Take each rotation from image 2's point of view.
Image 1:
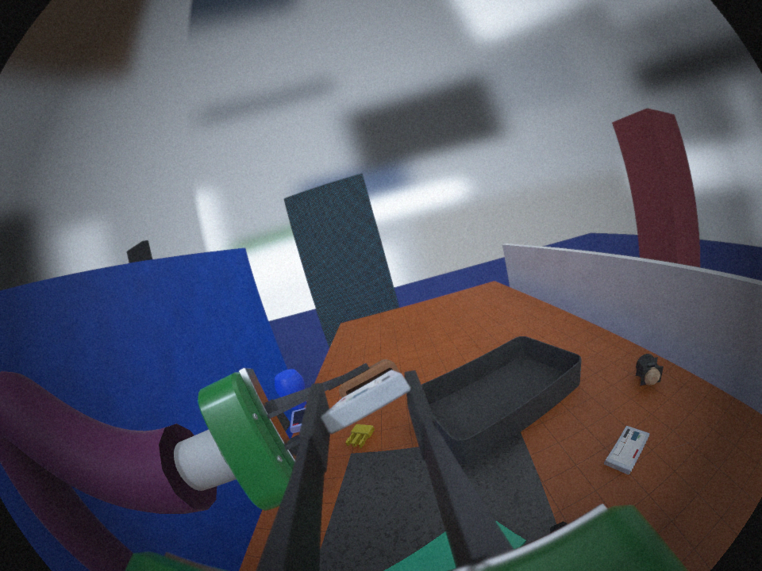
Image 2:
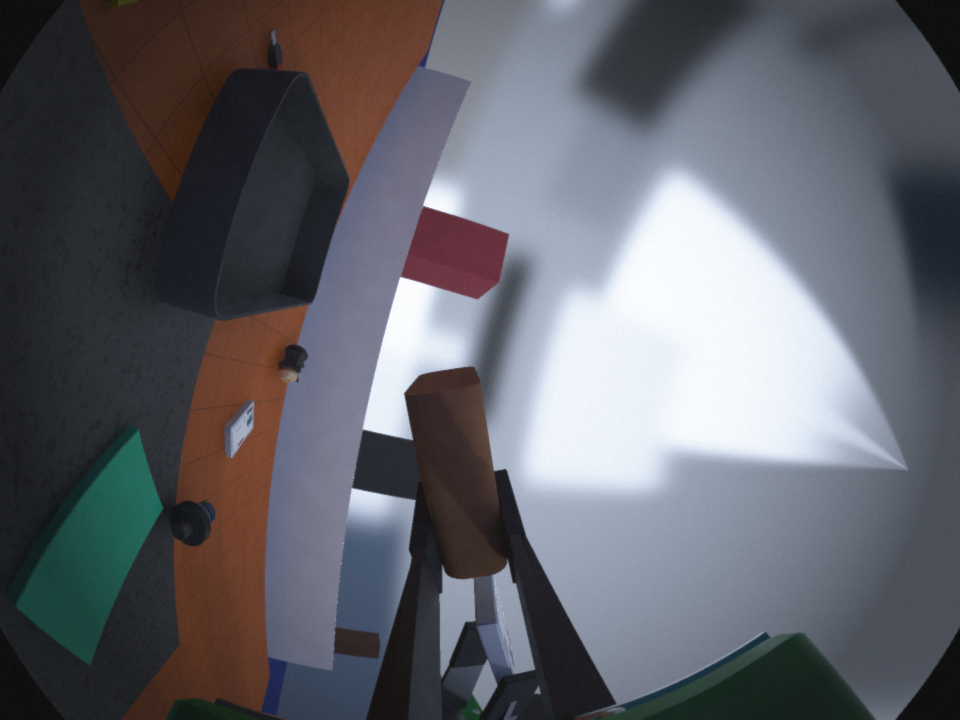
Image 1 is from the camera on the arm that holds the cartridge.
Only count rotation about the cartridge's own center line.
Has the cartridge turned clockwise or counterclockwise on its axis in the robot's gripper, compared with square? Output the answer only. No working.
Clockwise

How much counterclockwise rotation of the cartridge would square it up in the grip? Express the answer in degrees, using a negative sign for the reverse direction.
+22
